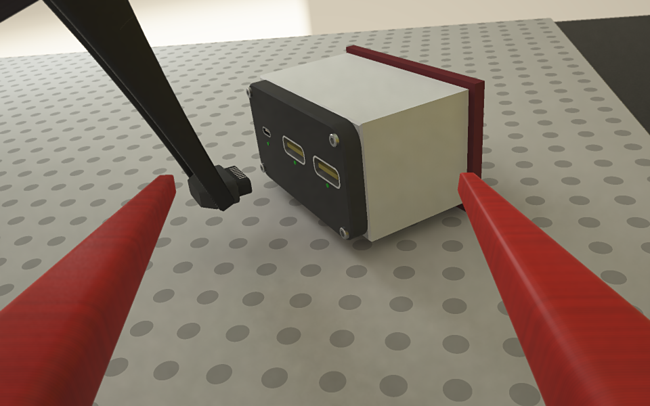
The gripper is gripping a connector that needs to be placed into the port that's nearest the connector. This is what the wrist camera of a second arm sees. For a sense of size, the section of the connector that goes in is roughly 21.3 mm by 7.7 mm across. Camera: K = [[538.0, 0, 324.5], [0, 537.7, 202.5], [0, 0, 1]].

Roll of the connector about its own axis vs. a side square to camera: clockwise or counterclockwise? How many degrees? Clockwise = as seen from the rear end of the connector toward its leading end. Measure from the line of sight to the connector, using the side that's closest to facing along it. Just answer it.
Clockwise, 26°
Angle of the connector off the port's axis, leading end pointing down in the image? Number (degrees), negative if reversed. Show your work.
Leading end at (243, 178)
20 mm back along its center line: (202, 190)
If it were straight, that would be at (203, 192)
The difference has a component of 1.5 px up in the image
At about 2.18 px/mm, that's 1.5 / 2.18 = 0.7 mm
Its rear end leans asin(0.7 / 20) = 2° that way, so its leading end points down in the image
Answer: 2
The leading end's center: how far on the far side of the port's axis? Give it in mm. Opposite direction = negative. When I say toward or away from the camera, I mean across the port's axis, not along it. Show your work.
Leading end at (243, 178), port at (293, 149)
Gap along the axis ≈ 28.2 mm
Pushed straight in, it lands at (295, 161)
Its miss has a component of 1.8 px away from the camera
Scale that way ≈ 0.74 px/mm
Offset = 1.8 / 0.74 = 2.4 mm
Answer: 2.4
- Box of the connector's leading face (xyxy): [233, 164, 252, 194]
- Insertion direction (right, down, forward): [0.86, -0.33, 0.39]
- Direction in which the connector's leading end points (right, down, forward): [0.87, -0.29, 0.41]
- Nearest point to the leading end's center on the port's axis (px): (240, 167)
